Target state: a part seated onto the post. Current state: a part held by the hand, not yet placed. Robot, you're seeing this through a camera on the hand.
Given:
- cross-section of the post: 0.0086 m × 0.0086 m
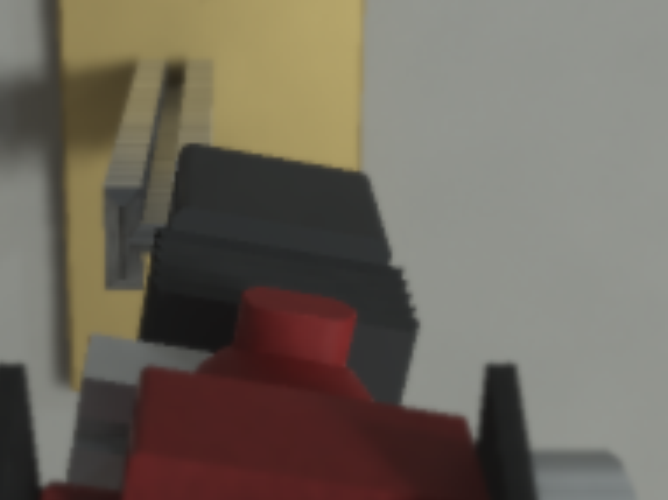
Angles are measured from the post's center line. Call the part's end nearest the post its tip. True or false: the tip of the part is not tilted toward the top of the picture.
False
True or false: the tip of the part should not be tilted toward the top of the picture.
True
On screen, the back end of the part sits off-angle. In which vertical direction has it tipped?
Down
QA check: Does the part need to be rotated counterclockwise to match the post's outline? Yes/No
Yes
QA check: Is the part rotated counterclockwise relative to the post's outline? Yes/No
No
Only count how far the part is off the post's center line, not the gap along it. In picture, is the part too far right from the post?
Yes
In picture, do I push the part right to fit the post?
No
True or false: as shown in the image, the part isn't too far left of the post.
True
